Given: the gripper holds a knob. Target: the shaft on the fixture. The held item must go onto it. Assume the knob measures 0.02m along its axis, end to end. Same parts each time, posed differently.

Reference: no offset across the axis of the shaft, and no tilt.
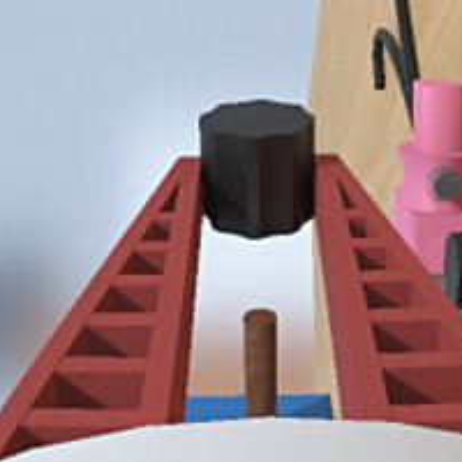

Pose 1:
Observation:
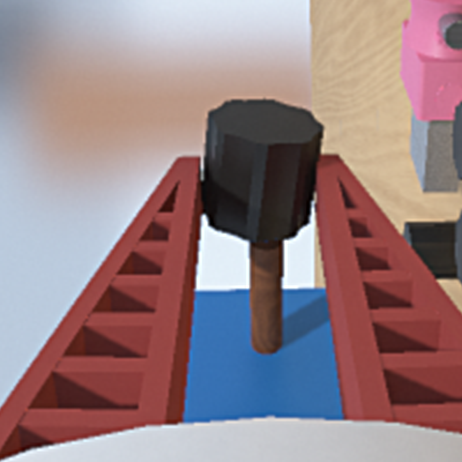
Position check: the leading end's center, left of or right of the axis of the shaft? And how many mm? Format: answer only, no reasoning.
2.2 mm left

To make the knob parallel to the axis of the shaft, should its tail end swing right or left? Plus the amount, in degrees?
7° left

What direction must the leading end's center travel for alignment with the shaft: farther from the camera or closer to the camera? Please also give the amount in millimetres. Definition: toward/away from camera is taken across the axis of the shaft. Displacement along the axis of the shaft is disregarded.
0.0 mm

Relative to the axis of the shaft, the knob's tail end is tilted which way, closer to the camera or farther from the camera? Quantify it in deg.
13° farther
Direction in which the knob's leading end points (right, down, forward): [-0.09, 0.89, 0.45]

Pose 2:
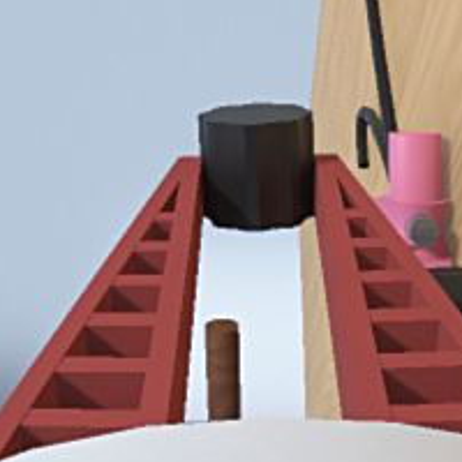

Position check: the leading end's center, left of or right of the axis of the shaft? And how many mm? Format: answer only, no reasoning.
7.8 mm right

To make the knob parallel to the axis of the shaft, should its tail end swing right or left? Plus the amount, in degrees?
1° right

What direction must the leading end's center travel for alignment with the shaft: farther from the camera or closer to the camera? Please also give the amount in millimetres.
1.3 mm closer

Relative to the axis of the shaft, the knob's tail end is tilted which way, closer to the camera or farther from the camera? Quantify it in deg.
1° farther
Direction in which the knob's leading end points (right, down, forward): [0.05, 0.96, 0.26]

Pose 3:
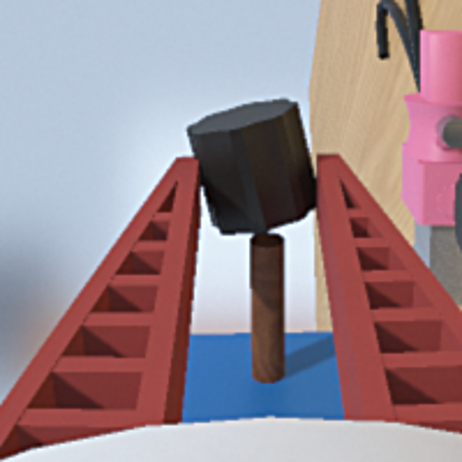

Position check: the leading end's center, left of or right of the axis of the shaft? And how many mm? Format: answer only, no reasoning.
0.0 mm

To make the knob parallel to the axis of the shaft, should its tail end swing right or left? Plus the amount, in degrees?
13° right

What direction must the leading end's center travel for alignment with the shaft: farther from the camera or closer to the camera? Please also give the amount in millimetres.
0.1 mm farther

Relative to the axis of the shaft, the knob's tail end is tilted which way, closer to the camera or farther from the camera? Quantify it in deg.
7° farther
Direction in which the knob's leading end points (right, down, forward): [0.25, 0.94, 0.26]

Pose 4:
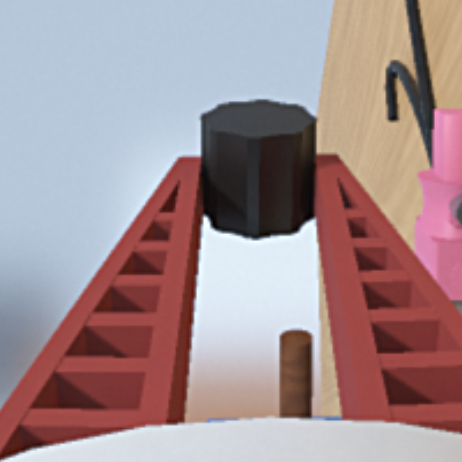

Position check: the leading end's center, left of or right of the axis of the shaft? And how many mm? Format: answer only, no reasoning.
7.4 mm left

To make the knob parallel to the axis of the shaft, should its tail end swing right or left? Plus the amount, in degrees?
1° left

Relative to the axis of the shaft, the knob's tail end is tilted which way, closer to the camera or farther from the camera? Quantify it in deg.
2° closer
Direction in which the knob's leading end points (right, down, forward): [0.01, 0.92, 0.39]

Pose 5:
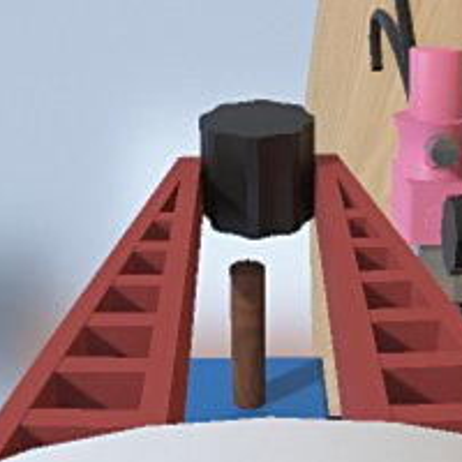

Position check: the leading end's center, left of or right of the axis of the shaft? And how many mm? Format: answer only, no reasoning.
2.4 mm right

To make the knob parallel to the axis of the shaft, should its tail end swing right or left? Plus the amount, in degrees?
0°

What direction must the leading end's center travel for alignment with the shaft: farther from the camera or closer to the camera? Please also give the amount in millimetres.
3.9 mm closer

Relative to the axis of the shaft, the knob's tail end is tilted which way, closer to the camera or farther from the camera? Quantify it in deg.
0°
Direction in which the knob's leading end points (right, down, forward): [0.03, 0.92, 0.39]

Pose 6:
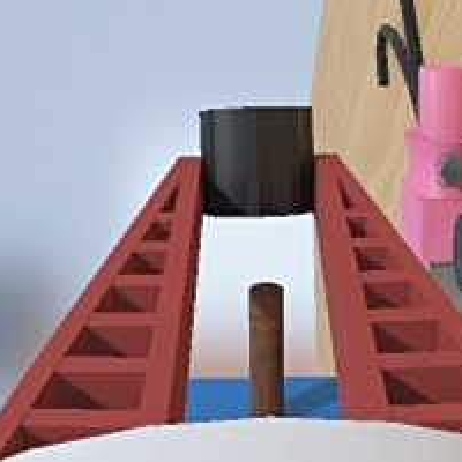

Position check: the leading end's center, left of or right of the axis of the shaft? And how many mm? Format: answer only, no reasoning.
1.1 mm left

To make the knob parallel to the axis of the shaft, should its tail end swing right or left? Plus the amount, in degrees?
1° right

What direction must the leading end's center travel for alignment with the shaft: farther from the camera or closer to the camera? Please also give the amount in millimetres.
1.6 mm closer

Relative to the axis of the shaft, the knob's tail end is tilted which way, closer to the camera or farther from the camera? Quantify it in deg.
20° farther
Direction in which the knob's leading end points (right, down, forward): [0.03, 1.00, 0.03]

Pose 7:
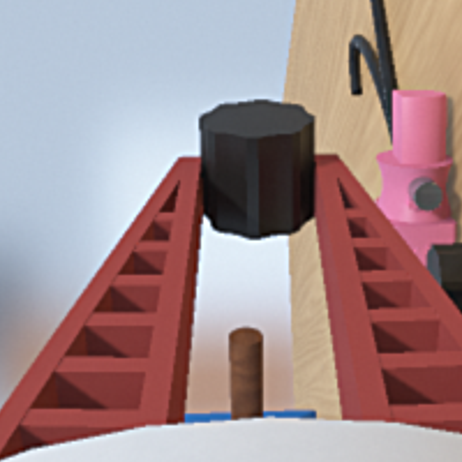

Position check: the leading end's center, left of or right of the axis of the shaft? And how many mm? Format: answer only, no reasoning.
3.0 mm right

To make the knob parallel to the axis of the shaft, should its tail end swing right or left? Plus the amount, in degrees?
0°

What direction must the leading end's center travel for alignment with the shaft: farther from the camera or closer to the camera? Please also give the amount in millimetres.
1.8 mm closer

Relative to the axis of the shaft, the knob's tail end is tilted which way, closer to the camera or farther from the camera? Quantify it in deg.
0°
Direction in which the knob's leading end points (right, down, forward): [0.03, 0.92, 0.39]
